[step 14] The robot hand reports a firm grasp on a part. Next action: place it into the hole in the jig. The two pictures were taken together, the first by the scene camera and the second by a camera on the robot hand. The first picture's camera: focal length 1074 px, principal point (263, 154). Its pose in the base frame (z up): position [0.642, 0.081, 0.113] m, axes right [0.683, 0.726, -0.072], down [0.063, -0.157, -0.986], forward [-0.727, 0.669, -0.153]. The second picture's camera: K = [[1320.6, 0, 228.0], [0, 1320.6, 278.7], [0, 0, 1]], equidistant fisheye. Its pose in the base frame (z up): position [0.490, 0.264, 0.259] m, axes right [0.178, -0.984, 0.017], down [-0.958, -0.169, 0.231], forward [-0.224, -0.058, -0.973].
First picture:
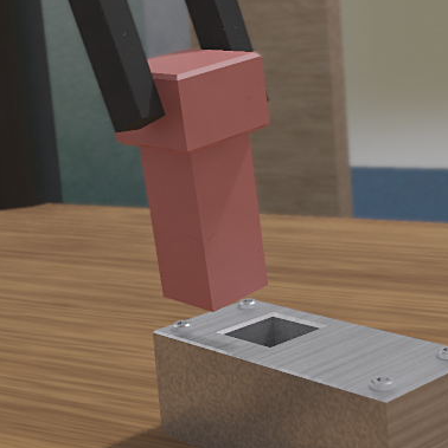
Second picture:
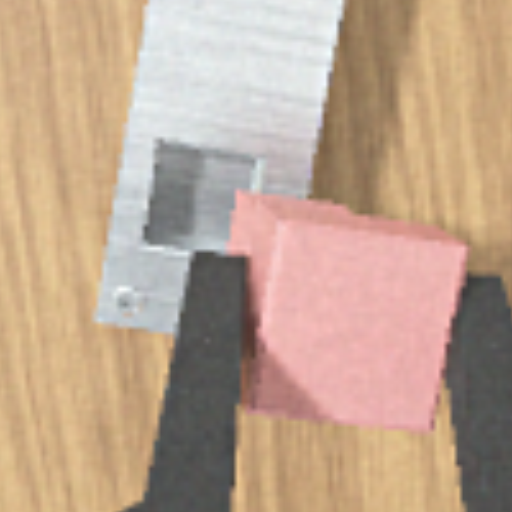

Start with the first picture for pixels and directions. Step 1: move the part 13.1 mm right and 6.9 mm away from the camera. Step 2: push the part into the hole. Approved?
No. Tilt the part's rear end 3 deg right and 6 deg away from the camera, pivoting on its tip. Then make that move, and push it straight in.
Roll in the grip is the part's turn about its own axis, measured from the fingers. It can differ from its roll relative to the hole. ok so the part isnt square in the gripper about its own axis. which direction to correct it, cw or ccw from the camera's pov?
ccw
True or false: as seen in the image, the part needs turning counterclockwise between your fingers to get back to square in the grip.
True
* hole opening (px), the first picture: (271, 328)
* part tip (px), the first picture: (215, 290)
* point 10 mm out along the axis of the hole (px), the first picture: (268, 290)
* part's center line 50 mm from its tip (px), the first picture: (187, 91)
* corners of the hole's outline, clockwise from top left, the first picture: (220, 332), (272, 313), (323, 325), (270, 346)
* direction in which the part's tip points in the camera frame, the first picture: [0.12, 0.96, 0.26]
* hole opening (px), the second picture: (200, 203)
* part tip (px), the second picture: (281, 250)
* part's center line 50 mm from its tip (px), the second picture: (347, 318)
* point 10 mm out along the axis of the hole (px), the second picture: (200, 213)
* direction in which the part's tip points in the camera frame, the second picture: [-0.14, -0.20, 0.97]
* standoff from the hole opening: 13.0 mm
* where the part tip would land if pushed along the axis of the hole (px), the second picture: (277, 235)
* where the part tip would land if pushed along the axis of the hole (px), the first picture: (219, 342)
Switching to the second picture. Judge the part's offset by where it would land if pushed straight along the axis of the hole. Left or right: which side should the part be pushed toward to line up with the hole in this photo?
left
